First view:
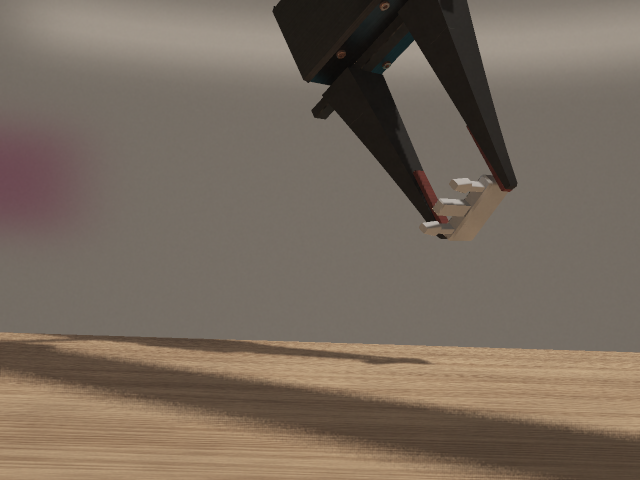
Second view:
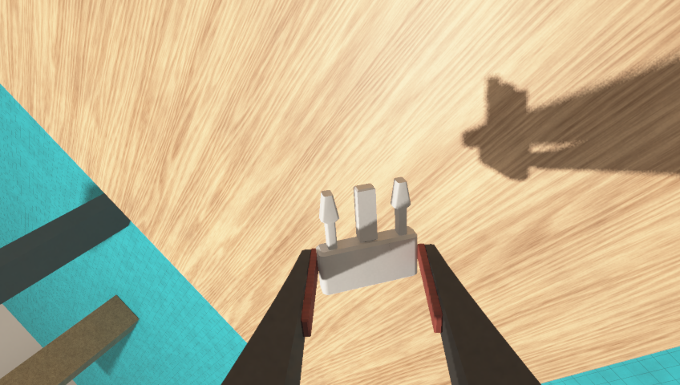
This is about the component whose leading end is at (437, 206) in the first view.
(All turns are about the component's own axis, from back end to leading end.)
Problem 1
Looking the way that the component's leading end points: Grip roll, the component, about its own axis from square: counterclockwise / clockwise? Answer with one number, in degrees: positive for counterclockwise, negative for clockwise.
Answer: -17
